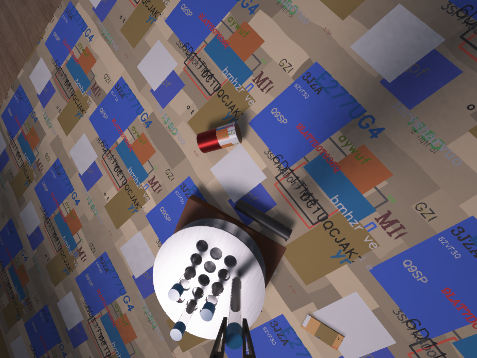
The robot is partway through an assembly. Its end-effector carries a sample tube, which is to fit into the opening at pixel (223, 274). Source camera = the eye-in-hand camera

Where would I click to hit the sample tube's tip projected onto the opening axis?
(222, 277)
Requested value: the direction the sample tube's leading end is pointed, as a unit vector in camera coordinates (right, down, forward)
[0.06, -0.07, 1.00]
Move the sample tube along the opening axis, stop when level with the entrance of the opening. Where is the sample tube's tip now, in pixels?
(237, 277)
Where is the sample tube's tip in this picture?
(236, 280)
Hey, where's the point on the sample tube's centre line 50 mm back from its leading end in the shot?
(234, 320)
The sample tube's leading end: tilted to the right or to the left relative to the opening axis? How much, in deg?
left, 8°
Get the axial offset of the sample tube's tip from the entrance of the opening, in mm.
4 mm
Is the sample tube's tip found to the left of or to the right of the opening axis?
right
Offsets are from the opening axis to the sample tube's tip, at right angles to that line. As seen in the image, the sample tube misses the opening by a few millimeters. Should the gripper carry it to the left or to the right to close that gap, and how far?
To the left, 14 mm
